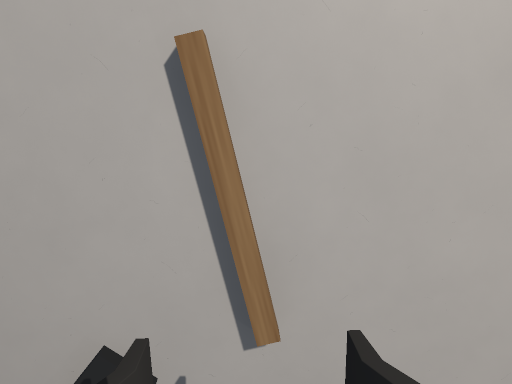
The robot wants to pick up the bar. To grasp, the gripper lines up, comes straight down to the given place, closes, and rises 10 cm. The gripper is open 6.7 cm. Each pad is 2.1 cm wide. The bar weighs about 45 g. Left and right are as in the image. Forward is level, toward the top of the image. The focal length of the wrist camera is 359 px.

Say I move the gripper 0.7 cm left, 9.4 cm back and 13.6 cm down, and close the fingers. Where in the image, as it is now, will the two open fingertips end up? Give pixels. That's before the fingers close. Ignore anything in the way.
(194, 348) and (281, 344)

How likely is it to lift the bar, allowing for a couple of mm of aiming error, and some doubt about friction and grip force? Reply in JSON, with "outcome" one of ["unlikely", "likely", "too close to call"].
{"outcome": "too close to call"}

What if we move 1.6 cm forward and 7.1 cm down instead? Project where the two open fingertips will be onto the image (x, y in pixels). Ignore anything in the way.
(183, 244) and (310, 240)

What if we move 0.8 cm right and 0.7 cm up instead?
(171, 380) and (376, 371)

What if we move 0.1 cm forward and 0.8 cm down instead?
(156, 348) and (340, 341)
